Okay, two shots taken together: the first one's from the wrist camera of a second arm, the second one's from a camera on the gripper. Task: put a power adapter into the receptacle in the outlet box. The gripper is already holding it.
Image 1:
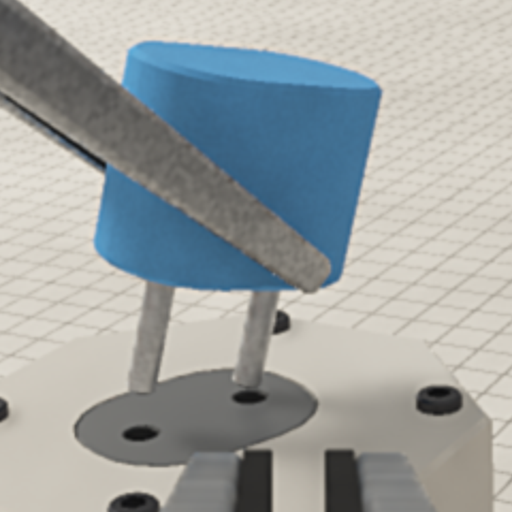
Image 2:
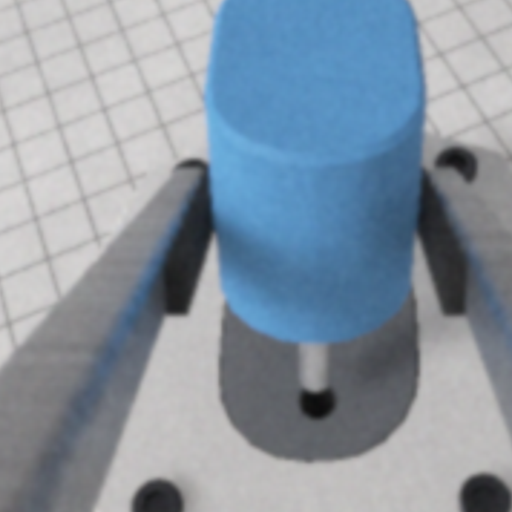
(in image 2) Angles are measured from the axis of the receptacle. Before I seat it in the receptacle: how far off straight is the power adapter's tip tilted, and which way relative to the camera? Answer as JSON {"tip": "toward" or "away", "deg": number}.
{"tip": "toward", "deg": 13}

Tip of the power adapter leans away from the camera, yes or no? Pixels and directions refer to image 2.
No

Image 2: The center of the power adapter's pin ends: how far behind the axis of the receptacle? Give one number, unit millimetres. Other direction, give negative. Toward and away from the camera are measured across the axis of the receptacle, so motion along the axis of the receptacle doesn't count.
0.0

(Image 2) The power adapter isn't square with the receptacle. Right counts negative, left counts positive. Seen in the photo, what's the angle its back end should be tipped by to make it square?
8°

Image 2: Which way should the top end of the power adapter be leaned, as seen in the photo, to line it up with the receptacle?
Left

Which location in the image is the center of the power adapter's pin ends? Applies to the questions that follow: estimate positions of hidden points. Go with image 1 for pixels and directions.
[194, 387]

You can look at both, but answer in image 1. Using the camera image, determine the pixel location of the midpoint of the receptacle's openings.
[196, 414]

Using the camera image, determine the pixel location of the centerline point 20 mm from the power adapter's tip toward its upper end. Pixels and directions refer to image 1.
[220, 257]

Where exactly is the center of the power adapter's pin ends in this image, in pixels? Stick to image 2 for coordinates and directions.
[315, 323]

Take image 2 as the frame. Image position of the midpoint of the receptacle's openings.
[318, 336]

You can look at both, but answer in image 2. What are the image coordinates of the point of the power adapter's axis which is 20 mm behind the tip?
[315, 223]

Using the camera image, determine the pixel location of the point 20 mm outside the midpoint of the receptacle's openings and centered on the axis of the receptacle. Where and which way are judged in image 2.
[304, 271]

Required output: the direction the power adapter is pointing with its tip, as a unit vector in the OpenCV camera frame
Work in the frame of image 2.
[0.00, 0.80, 0.60]

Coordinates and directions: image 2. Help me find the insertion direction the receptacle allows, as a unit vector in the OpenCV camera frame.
[0.10, 0.62, 0.78]

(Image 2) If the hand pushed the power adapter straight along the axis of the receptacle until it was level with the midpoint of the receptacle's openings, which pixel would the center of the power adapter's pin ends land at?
[318, 336]

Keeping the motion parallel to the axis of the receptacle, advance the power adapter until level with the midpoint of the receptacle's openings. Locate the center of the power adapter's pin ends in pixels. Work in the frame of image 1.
[196, 414]
